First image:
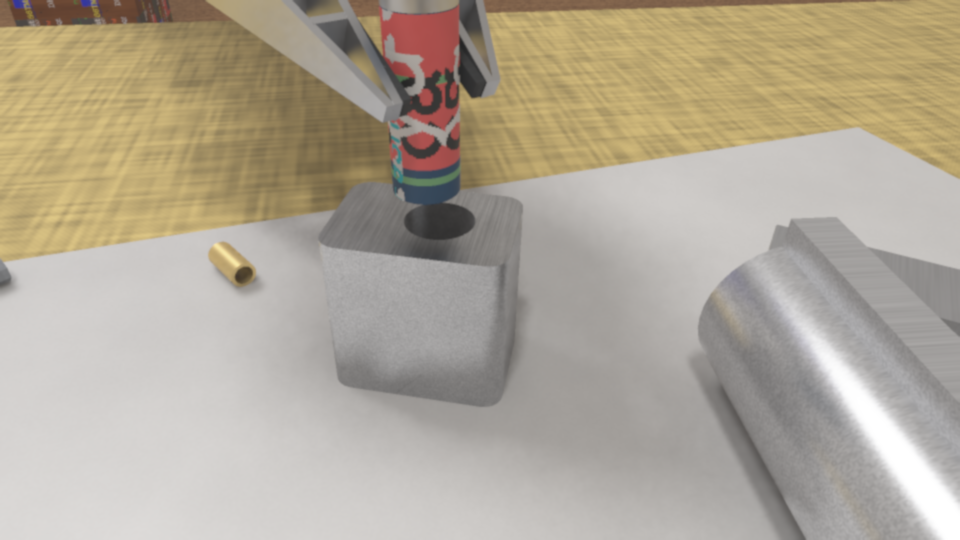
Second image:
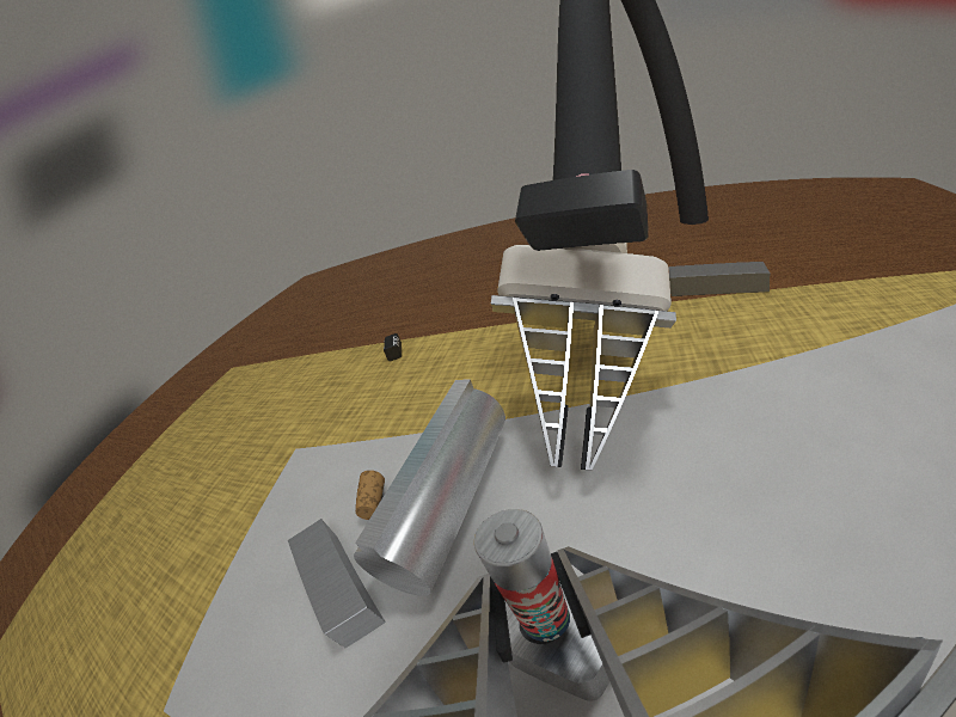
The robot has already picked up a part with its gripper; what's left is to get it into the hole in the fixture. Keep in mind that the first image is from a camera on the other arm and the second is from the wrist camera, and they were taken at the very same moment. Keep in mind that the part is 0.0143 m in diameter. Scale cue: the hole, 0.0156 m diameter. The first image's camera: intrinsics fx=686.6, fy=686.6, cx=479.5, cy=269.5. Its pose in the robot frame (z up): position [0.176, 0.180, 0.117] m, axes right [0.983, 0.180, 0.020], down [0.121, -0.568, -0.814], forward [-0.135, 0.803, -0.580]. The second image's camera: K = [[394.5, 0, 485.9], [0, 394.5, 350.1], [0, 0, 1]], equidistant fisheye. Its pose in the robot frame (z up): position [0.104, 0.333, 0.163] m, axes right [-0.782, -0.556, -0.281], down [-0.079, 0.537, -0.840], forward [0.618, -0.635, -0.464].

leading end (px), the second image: [546, 620]
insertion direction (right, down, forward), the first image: [-0.02, 0.81, 0.58]
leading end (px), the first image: [426, 189]
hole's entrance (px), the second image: [543, 622]
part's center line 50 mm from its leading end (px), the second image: [507, 535]
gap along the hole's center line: 7.0 mm
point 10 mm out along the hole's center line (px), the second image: [537, 611]
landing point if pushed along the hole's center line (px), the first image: [427, 217]
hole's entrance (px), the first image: [439, 220]
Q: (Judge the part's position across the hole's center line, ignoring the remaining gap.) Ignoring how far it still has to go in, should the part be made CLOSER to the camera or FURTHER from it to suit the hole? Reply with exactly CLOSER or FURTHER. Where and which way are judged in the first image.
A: CLOSER
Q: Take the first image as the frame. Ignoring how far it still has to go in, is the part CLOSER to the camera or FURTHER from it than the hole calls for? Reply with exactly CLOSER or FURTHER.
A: FURTHER
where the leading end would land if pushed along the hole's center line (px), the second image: [550, 627]
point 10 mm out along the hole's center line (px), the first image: [439, 179]
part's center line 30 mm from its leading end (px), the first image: [420, 47]
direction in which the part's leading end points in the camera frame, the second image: [0.27, 0.84, 0.47]
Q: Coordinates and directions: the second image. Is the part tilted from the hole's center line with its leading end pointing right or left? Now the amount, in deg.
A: left, 1°
